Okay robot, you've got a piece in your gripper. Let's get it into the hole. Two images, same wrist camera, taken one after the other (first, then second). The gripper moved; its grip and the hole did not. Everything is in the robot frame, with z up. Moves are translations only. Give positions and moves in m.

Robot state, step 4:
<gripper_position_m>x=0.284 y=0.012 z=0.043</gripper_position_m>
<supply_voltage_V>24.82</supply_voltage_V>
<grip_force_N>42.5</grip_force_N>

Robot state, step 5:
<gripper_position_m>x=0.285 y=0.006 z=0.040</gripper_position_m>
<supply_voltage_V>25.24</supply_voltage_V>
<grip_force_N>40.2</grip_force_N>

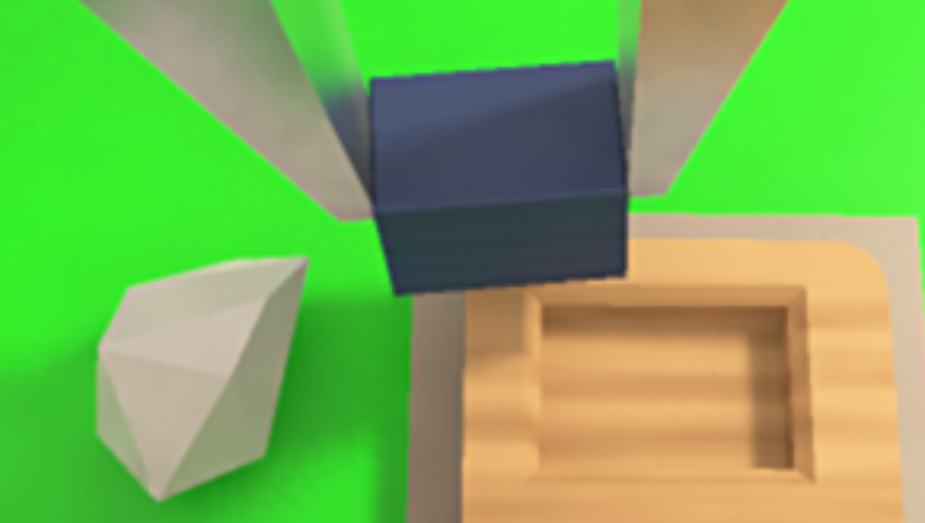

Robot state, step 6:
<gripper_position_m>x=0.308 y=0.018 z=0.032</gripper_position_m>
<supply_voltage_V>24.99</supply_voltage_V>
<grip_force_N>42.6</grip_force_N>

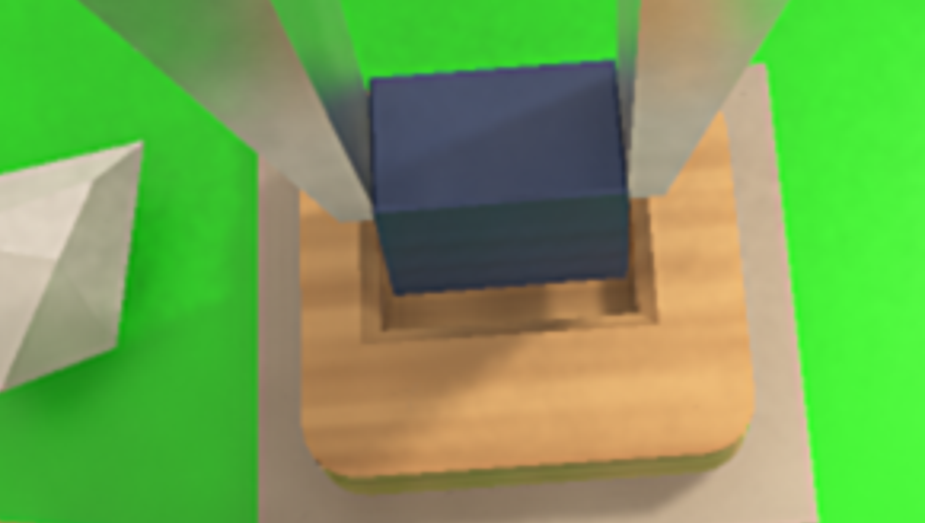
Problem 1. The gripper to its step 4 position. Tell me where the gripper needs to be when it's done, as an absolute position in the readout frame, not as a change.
x=0.284 y=0.012 z=0.043
